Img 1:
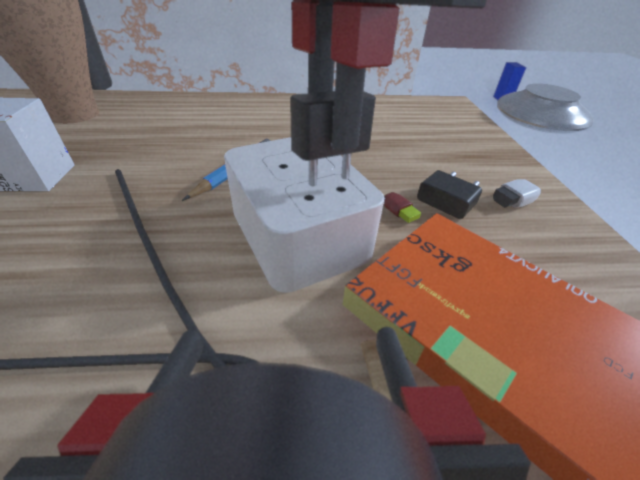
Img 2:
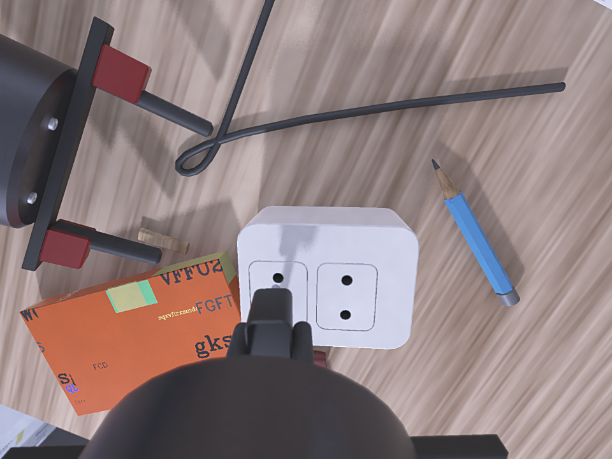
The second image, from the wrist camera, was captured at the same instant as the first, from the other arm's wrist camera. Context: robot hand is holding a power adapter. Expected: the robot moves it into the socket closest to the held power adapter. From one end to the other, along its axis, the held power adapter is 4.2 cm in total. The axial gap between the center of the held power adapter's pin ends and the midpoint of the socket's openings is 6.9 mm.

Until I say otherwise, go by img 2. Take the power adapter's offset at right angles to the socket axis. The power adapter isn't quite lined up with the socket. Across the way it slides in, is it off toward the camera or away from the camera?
away
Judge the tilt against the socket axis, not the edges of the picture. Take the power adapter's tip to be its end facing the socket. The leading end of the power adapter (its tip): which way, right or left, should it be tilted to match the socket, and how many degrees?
Right, 6°
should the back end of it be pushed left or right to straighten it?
left
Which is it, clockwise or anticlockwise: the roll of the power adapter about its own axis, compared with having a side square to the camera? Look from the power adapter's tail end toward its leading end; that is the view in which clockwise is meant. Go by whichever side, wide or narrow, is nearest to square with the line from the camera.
Anticlockwise
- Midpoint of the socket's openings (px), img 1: (325, 193)
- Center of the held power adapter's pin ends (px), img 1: (329, 181)
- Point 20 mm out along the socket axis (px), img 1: (327, 159)
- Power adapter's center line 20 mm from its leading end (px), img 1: (331, 143)
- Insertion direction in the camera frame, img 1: [-0.04, 0.74, 0.67]
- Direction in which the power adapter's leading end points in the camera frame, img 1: [-0.04, 0.81, 0.58]
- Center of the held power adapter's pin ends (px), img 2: (276, 305)
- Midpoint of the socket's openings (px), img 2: (278, 295)
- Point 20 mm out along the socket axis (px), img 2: (271, 315)
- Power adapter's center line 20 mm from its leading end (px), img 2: (273, 330)
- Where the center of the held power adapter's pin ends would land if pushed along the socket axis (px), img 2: (278, 298)
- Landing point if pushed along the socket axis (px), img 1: (328, 192)
